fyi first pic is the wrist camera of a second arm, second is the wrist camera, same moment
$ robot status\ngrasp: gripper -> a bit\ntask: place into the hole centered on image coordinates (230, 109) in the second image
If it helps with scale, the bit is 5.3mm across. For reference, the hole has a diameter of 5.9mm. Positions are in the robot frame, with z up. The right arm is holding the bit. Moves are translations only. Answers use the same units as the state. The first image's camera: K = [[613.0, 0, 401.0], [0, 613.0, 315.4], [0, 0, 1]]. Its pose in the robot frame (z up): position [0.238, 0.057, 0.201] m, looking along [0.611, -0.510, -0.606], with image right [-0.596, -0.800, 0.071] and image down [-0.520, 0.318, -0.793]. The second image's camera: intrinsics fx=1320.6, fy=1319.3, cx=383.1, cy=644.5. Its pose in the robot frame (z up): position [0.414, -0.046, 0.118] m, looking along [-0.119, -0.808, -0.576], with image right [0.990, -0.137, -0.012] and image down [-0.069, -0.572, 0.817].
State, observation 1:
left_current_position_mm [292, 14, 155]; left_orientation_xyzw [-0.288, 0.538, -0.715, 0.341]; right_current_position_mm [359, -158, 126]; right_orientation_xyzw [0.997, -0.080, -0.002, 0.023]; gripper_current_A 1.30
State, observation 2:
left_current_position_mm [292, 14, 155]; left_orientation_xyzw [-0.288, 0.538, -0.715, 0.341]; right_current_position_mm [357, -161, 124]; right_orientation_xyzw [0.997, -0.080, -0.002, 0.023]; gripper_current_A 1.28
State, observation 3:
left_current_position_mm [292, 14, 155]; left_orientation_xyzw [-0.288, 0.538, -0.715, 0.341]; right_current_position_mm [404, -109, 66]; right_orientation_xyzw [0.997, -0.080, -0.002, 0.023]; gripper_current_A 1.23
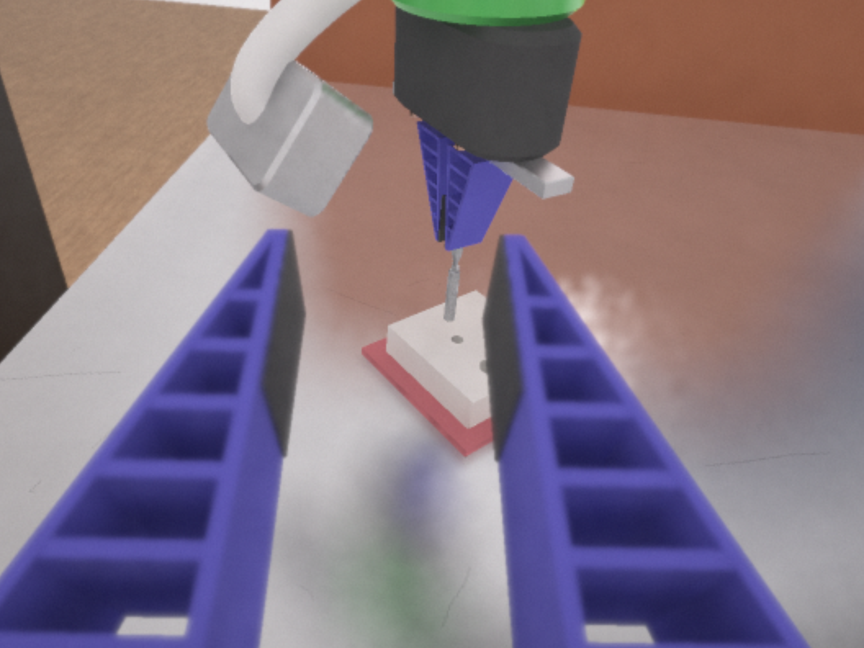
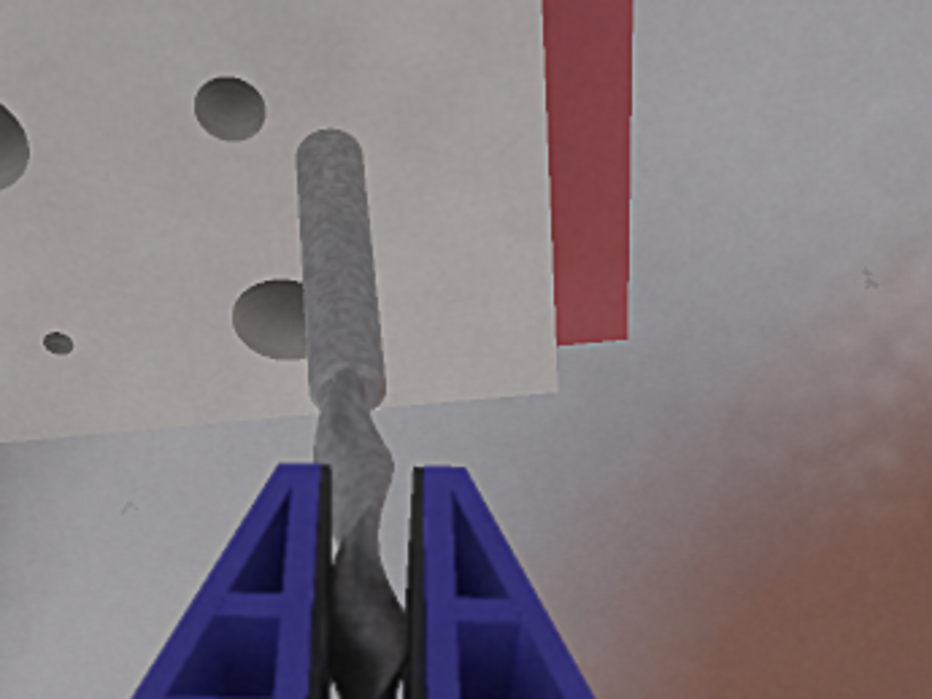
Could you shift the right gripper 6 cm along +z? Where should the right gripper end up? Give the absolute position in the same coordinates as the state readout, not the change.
[404, -109, 126]
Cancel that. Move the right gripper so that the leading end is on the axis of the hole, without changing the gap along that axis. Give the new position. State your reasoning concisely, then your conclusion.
Now at [404, -109, 66]
Move by [-8, 1, 0]
x: 404 - 8 = 396
y: -109 + 1 = -108
z: 66 + 0 = 66
So: [396, -108, 66]
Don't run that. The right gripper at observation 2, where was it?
[357, -161, 124]
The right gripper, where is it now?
[404, -109, 66]
